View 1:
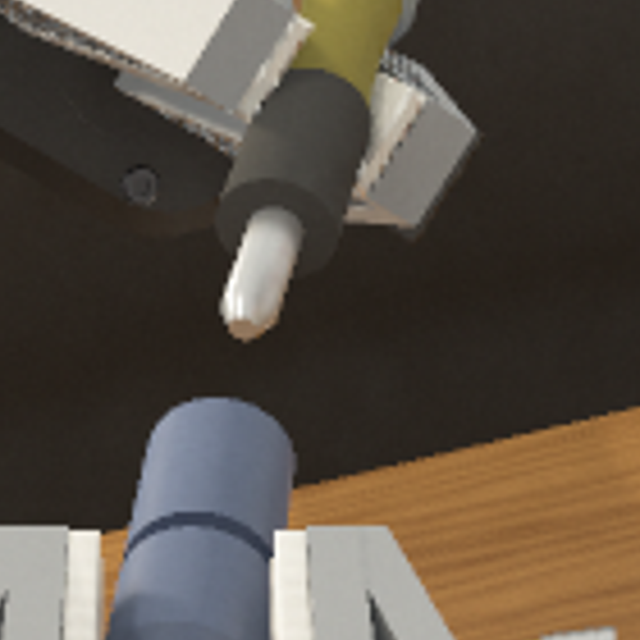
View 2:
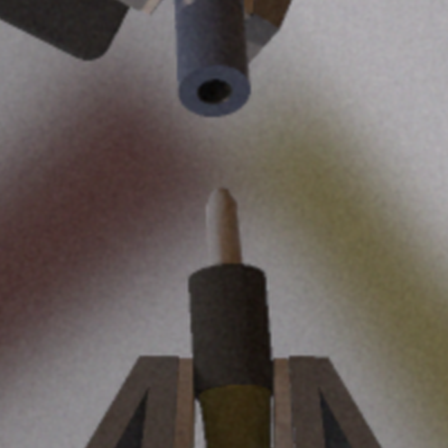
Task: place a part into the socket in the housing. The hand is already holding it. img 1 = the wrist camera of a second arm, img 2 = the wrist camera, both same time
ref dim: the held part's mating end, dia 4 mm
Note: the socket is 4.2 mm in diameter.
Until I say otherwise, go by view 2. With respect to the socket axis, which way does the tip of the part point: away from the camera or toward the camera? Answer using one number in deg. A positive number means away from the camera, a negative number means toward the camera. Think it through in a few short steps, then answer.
Tip at (221, 192)
30 mm back along its center line: (237, 436)
If it were straight, that would be at (236, 415)
The difference has a component of 27.5 px away from the camera
At about 4.26 px/mm, that's 27.5 / 4.26 = 6.5 mm
Its back end leans asin(6.5 / 30) = 13° that way, so its tip points toward the camera
So: -13

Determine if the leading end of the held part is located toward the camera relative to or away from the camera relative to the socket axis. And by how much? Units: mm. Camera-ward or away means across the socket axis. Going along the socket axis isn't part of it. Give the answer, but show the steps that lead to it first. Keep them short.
View 2: tip at (221, 192), socket at (214, 92)
View 1: tip at (243, 328), socket at (220, 460)
Let g be the gap along the axis, d the offset away from view 2's camera, and s the offset to the right in view 2
s ≈ 0.0 mm
In view 2 it looks 11.8 mm out along the axis: 0.72 g + 0.69 d = 11.8
In view 1 it looks -0.1 mm across the axis (right is positive): 0.47 d + 0.88 s = -0.1
Solving: g = 16.6 mm, d = -0.2 mm
So: toward, 0.2 mm
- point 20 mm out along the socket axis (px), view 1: (248, 301)
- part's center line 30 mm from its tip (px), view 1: (325, 82)
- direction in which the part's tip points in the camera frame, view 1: [-0.23, 0.66, -0.72]
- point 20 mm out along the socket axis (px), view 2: (222, 216)
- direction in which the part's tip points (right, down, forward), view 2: [-0.06, -0.93, 0.36]
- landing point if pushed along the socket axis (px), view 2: (214, 91)
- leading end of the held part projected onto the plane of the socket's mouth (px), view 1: (219, 460)

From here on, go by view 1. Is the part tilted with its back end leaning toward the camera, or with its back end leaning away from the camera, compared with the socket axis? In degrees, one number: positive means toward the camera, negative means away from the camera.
11

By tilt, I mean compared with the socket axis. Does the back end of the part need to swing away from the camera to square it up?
Yes
